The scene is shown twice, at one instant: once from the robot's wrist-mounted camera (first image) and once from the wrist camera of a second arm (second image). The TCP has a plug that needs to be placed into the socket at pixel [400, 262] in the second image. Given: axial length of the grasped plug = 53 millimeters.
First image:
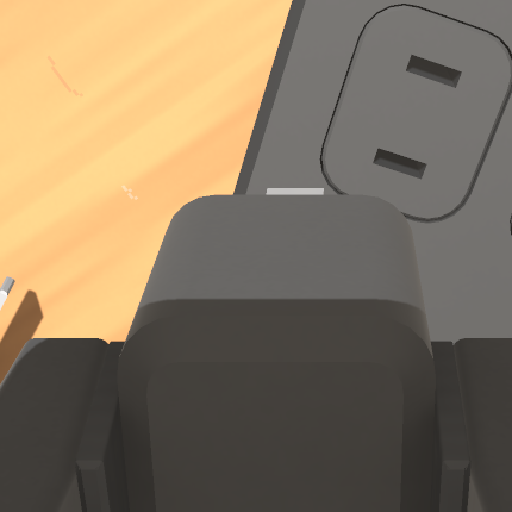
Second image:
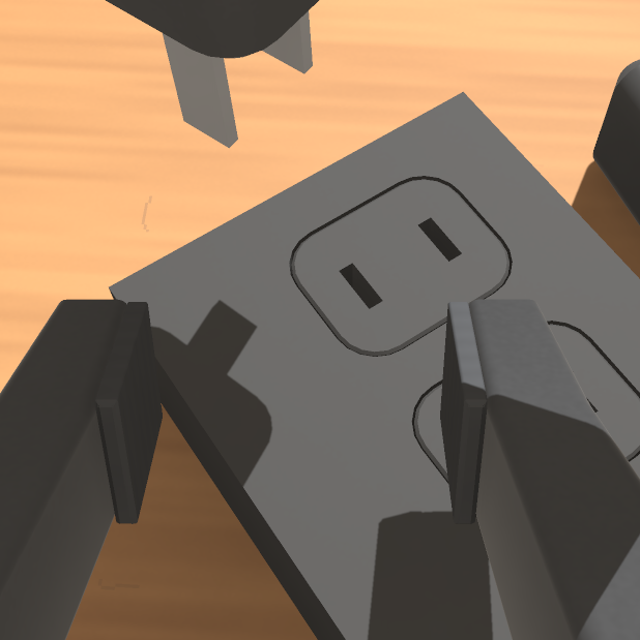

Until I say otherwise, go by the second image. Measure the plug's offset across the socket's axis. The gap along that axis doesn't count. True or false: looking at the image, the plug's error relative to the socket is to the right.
False

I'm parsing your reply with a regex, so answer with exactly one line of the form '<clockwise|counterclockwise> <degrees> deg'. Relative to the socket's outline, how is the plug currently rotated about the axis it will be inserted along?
counterclockwise 18.7 deg

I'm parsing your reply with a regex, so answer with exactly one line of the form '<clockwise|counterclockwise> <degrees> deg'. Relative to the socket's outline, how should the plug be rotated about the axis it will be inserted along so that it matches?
clockwise 18.7 deg

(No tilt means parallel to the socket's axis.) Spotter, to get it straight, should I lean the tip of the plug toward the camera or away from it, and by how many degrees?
Away from the camera, 1.8°

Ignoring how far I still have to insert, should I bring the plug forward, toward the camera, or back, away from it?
I should bring it forward.

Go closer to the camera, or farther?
Closer.
